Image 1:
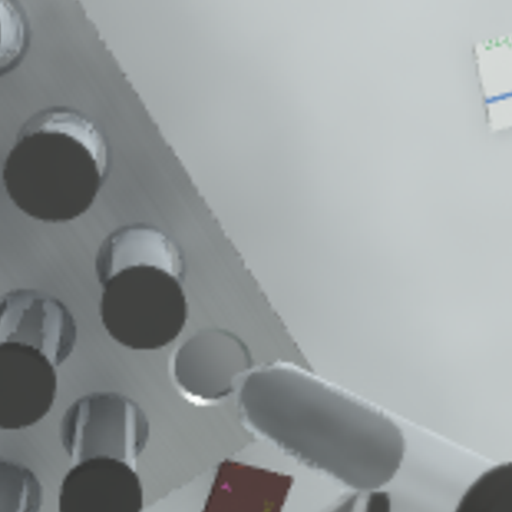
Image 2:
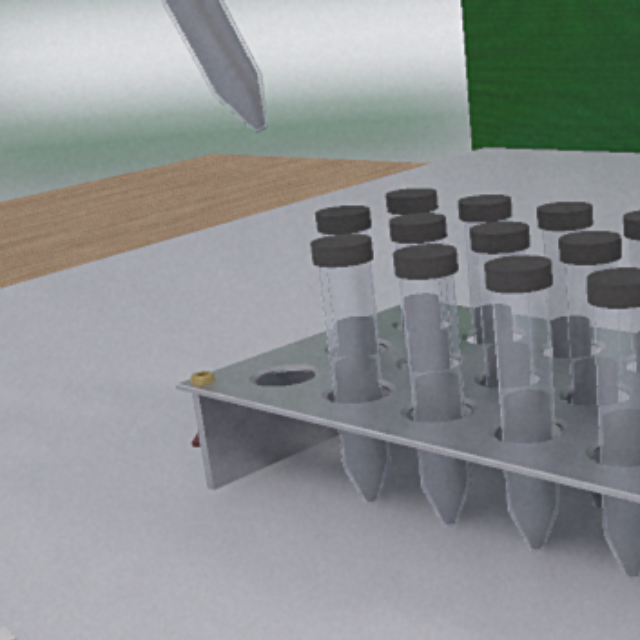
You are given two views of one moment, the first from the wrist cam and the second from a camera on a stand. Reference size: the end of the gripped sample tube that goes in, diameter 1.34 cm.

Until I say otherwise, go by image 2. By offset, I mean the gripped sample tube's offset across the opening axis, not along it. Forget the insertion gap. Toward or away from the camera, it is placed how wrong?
Too much toward the camera
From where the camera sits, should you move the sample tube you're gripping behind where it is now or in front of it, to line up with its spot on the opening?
Behind
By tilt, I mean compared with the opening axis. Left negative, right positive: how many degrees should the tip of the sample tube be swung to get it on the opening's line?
-21.0°
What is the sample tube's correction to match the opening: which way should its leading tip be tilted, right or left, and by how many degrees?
Left, 21.0 degrees
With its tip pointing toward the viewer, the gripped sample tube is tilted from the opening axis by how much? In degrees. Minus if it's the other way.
-4.7
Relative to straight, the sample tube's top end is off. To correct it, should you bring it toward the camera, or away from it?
away
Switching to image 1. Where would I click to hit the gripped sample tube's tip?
(241, 381)
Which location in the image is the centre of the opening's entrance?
(211, 367)
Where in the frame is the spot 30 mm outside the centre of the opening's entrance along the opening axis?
(221, 407)
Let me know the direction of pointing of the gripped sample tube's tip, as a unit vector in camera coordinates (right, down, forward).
[-0.64, -0.25, 0.72]
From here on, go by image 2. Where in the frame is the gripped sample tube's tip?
(261, 129)
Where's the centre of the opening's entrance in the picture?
(284, 375)
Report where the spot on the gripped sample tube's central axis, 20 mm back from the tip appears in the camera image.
(222, 55)
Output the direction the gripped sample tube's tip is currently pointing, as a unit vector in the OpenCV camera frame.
[0.37, 0.80, 0.48]
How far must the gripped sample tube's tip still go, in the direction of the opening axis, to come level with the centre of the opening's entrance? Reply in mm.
71.4 mm
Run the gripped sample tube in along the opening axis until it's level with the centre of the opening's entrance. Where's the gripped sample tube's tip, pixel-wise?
(297, 395)
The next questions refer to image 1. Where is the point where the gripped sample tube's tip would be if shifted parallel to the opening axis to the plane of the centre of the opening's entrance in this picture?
(211, 289)
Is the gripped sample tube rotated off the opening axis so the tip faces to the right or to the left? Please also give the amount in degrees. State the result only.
left, 21.1 degrees
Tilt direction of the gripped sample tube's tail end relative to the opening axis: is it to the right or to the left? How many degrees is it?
right, 21.1 degrees
